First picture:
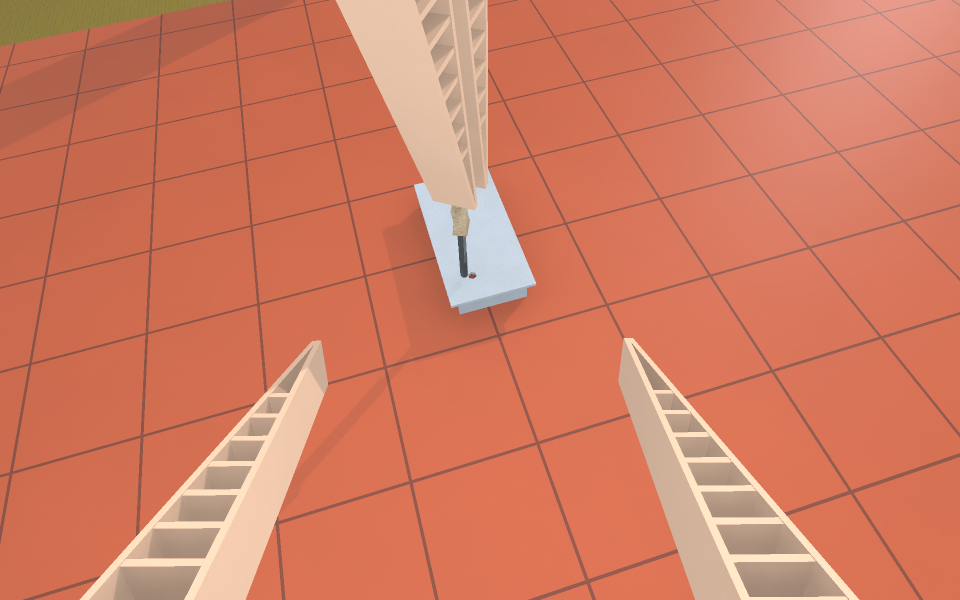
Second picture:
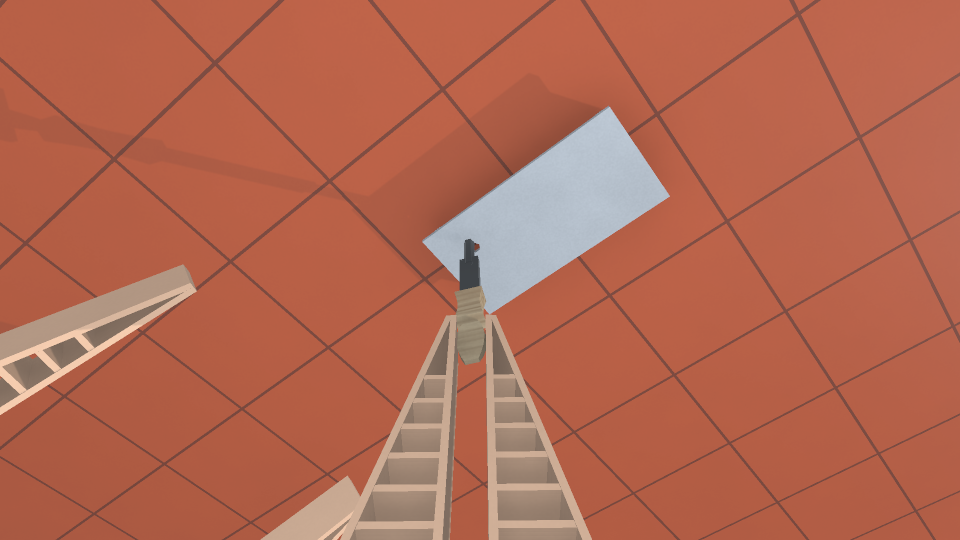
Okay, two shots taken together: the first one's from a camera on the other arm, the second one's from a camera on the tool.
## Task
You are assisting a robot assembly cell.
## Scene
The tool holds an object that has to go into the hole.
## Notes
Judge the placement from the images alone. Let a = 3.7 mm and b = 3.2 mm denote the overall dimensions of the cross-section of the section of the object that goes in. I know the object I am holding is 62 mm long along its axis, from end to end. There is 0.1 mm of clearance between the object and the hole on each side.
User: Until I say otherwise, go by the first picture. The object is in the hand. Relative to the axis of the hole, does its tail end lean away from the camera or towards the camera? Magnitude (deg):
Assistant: 1° towards
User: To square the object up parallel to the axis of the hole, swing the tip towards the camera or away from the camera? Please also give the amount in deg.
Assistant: 1° towards
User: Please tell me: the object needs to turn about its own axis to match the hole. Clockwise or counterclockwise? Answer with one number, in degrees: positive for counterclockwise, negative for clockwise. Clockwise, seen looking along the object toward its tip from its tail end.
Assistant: 23
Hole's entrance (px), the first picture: [472, 275]
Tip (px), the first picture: [464, 274]
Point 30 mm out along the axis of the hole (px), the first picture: [467, 231]
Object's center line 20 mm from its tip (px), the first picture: [462, 246]
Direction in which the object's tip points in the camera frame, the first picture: [0.01, 0.54, 0.84]
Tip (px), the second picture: [469, 243]
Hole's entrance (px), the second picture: [474, 247]
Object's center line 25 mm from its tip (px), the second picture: [470, 283]
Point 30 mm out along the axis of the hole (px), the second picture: [477, 293]
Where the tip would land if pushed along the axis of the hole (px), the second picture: [468, 240]
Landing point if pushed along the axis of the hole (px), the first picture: [464, 277]
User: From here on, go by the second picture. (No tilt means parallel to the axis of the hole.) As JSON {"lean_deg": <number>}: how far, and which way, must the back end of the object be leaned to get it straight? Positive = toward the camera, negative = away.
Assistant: {"lean_deg": 2}
